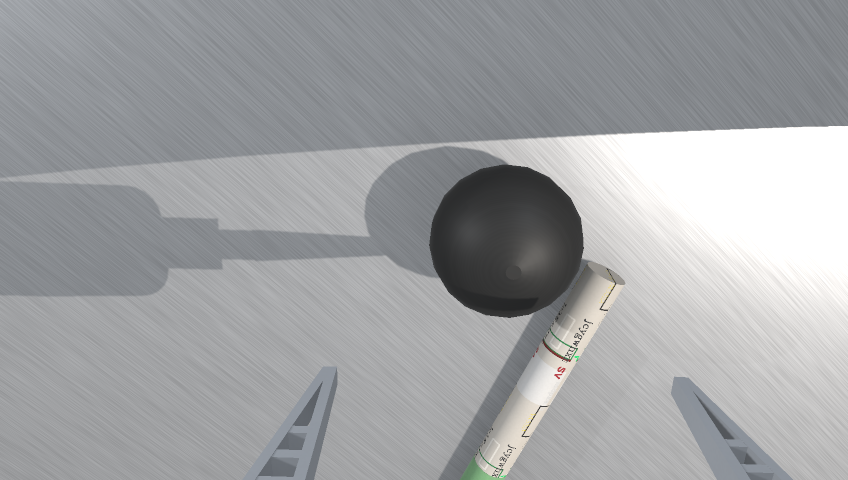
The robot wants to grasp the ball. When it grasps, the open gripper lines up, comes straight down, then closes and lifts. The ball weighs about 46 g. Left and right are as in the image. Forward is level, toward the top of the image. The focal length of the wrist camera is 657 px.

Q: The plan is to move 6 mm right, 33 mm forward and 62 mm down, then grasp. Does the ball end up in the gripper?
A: No.

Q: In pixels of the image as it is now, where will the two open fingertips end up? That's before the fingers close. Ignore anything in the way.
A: [376, 185] and [641, 192]

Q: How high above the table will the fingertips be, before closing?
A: 32 mm

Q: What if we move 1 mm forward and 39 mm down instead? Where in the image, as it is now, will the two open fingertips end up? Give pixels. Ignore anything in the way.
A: [355, 303] and [632, 311]

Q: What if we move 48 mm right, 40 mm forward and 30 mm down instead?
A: [516, 196] and [830, 204]

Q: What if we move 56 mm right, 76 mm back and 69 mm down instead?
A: [511, 444] and [731, 450]
